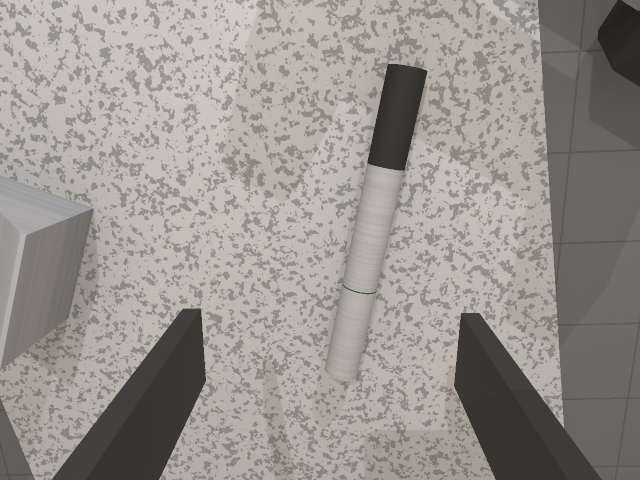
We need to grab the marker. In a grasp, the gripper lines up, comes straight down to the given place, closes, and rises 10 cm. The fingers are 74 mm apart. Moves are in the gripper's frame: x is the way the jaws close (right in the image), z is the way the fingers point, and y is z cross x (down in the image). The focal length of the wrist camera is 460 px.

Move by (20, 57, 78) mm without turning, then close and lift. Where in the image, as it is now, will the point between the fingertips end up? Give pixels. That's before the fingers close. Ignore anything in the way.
(370, 374)

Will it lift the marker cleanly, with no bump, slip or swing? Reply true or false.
true

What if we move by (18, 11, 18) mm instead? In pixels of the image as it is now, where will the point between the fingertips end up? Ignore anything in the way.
(381, 349)

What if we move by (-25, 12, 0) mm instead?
(246, 380)

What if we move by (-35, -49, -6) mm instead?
(194, 183)

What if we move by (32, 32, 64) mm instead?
(401, 341)
